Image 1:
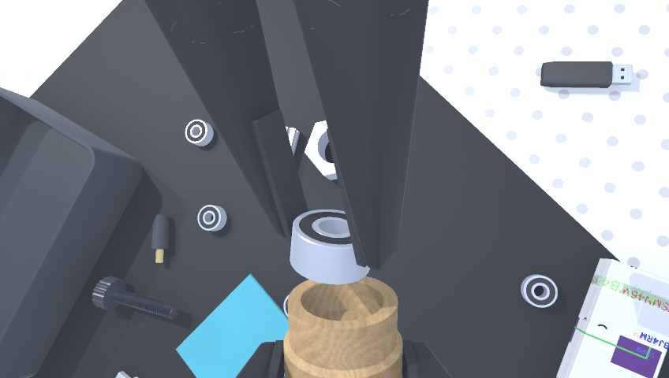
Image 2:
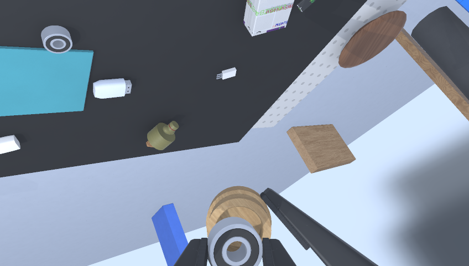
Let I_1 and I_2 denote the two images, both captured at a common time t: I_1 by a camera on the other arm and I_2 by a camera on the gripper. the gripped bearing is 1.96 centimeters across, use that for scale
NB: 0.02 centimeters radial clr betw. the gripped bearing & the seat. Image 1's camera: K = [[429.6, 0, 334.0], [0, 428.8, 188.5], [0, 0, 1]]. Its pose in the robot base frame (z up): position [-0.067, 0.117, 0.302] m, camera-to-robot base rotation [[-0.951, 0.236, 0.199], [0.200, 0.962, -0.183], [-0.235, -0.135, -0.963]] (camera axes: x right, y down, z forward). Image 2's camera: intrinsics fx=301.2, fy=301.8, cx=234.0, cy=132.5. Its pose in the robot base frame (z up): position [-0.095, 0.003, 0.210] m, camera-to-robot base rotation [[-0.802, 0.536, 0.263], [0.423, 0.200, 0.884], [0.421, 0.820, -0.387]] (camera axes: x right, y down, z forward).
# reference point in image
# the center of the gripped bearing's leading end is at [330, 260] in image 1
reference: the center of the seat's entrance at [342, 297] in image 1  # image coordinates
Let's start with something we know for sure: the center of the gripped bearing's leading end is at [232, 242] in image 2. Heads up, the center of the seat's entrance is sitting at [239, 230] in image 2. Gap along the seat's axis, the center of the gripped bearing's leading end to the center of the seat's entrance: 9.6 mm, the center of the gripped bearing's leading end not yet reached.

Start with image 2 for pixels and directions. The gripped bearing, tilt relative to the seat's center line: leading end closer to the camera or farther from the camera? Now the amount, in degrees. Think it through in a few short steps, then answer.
Leading end at [232, 242]
10 mm back along its center line: [237, 252]
If it were straight, that would be at [232, 251]
The difference has a component of 0.5 px farther from the camera
At about 2.84 px/mm, that's 0.5 / 2.84 = 0.2 mm
Its rear end leans asin(0.2 / 10) = 1° that way, so its leading end points closer to the camera
So: closer, 1 degree
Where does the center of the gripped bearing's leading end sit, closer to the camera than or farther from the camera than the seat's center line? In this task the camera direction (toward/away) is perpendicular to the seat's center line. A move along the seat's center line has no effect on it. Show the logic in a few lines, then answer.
Image 2: leading end at [232, 242], seat at [239, 230]
Image 1: leading end at [330, 260], seat at [342, 297]
Let g be the gap along the axis, d the offset away from image 2's camera, and s the offset to the right in image 2
s ≈ -2.8 mm
In image 2 it looks 4.0 mm out along the axis: 0.3 g + 0.95 d + 0.03 s = 4.0
In image 1 it looks 8.8 mm out along the axis: 0.87 g - 0.37 d - 0.31 s = 8.8
Solving: g = 9.6 mm, d = 1.3 mm
So: farther
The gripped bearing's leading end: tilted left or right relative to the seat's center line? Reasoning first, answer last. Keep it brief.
Leading end at [232, 242]
10 mm back along its center line: [237, 252]
If it were straight, that would be at [232, 251]
The difference has a component of 4.9 px right
At about 2.82 px/mm, that's 4.9 / 2.82 = 1.7 mm
Its rear end leans asin(1.7 / 10) = 10° that way, so its leading end points left
So: left
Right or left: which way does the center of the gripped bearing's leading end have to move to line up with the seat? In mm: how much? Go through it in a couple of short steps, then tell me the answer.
Leading end at [232, 242], seat at [239, 230]
Gap along the axis ≈ 9.6 mm
Pushed straight in, it lands at [232, 234]
Its miss has a component of 6.6 px left
Scale that way ≈ 2.38 px/mm
Offset = 6.6 / 2.38 = 2.8 mm
So: right, 2.8 mm
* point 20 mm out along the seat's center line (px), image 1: [342, 221]
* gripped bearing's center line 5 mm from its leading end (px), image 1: [332, 242]
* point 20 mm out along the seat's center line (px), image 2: [239, 248]
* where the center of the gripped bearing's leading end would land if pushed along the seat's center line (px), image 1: [330, 296]
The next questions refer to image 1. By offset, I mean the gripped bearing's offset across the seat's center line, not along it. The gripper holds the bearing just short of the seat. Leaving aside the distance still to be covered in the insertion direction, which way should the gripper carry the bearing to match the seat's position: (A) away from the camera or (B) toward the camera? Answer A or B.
B
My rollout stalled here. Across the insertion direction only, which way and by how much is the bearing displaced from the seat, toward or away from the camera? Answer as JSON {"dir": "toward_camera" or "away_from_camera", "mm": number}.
{"dir": "away_from_camera", "mm": 0.8}
